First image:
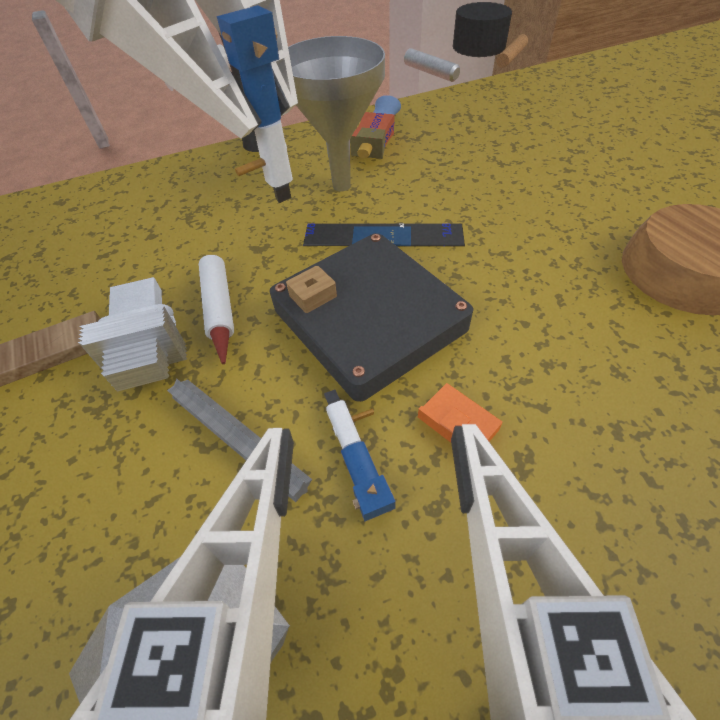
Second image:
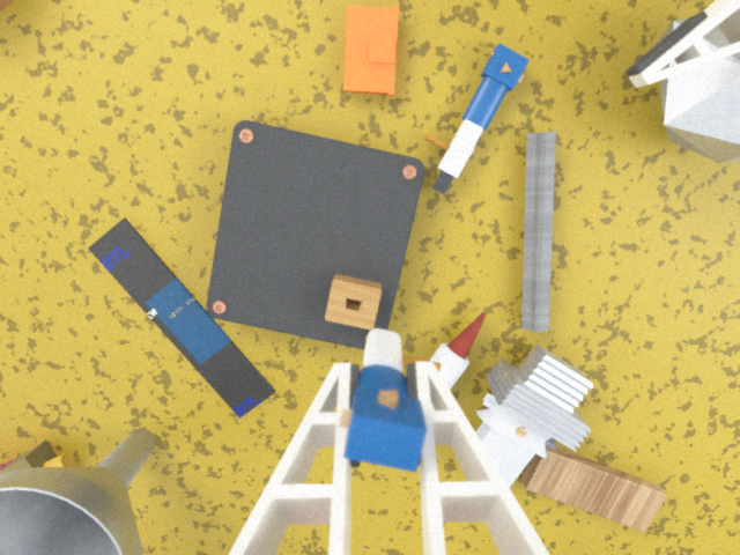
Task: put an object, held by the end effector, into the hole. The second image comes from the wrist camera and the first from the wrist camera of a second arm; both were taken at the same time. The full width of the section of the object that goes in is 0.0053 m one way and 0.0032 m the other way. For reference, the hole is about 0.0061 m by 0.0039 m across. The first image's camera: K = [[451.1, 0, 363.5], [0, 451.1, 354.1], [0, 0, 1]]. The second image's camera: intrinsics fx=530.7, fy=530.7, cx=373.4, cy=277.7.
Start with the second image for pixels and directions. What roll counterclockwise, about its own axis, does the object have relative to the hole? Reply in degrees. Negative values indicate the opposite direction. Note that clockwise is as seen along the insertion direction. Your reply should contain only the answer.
0
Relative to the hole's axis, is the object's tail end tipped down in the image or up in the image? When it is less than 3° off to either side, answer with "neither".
neither
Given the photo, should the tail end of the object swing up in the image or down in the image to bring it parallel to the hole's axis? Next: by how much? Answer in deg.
0°
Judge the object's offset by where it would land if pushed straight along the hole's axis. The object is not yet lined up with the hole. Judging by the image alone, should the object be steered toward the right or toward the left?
Toward the left
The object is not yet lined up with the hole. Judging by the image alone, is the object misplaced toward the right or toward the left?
Toward the right
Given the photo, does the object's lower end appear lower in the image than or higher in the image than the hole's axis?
Higher
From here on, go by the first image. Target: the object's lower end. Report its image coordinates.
(282, 198)
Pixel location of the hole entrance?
(310, 282)
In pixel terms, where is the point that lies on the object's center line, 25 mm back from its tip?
(268, 129)
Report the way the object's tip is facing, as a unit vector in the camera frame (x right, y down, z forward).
[0.04, 0.60, 0.80]
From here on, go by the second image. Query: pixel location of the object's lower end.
(382, 335)
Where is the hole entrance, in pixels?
(353, 304)
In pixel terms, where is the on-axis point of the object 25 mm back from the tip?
(383, 371)
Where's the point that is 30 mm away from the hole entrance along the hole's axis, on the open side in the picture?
(348, 330)
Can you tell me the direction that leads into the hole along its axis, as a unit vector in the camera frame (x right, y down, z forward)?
[0.01, -0.22, 0.98]
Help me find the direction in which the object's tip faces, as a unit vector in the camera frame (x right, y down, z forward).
[0.01, -0.22, 0.98]
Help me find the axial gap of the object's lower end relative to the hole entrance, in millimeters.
52.7
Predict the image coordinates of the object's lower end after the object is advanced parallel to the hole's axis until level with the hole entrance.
(381, 288)
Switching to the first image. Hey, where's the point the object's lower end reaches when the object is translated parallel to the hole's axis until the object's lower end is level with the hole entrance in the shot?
(304, 300)
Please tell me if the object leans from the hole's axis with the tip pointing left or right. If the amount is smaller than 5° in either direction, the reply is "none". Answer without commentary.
none
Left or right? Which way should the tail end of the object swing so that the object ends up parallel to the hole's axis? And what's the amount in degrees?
0°
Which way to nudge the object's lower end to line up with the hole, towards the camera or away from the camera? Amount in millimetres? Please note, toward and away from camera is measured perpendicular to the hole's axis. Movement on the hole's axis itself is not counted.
11.3 mm away
